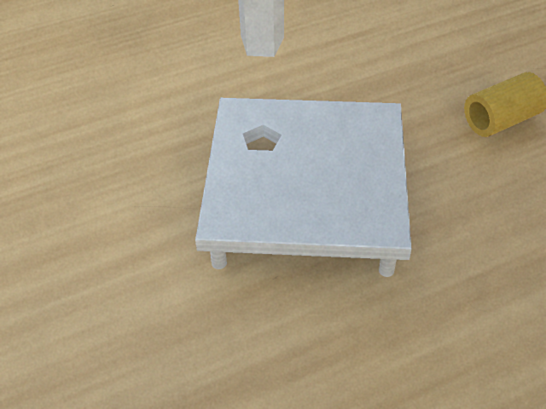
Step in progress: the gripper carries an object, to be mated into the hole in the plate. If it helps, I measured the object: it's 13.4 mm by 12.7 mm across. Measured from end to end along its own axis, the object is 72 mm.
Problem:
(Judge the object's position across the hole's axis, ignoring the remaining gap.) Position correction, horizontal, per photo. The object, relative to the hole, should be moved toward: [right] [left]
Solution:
Left
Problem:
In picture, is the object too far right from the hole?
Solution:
Yes
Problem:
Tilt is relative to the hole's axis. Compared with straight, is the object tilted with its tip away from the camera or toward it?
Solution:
It's tilted with its tip away from the camera.
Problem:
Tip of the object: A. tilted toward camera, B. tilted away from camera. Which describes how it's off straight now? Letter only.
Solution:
B
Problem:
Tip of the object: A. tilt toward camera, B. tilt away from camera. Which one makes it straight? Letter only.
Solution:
A
